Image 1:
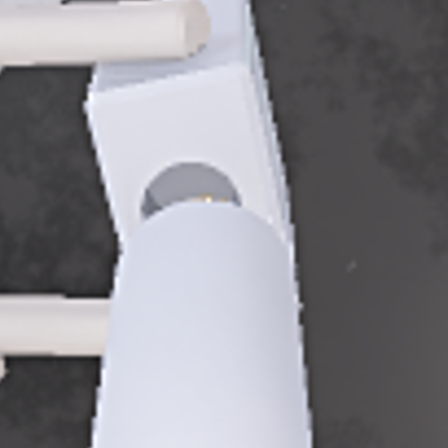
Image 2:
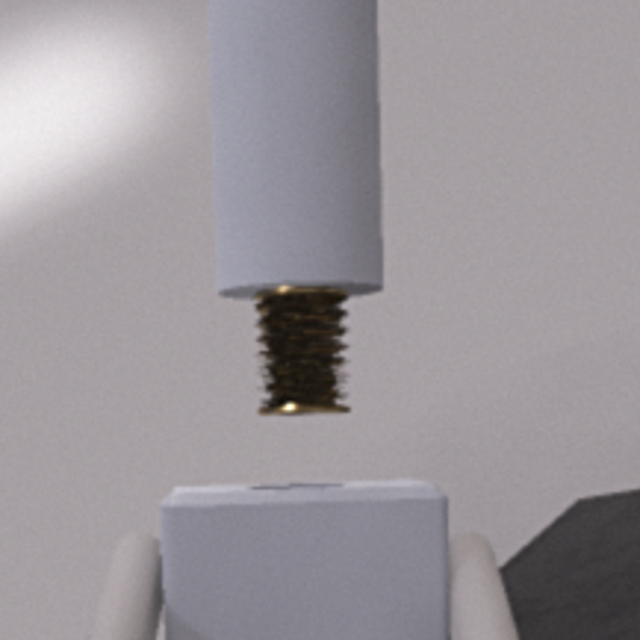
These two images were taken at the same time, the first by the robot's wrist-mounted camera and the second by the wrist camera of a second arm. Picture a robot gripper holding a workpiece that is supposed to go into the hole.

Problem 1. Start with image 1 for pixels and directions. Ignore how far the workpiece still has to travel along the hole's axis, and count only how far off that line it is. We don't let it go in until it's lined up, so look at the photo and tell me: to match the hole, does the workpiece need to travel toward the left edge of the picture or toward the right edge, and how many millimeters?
Toward the left edge, 2 mm

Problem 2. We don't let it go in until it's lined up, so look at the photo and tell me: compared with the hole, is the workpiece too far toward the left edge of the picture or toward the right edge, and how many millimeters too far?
Toward the right edge, 2 mm

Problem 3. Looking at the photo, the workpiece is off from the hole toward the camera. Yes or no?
No
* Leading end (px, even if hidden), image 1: (206, 242)
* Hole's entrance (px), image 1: (191, 210)
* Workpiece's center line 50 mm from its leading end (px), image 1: (203, 366)
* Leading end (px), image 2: (304, 414)
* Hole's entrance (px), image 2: (295, 486)
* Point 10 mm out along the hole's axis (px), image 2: (294, 424)
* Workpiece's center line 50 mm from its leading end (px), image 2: (295, 98)
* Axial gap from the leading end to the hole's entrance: 12 mm
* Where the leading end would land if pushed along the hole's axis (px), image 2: (306, 485)
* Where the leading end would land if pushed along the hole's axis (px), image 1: (206, 218)
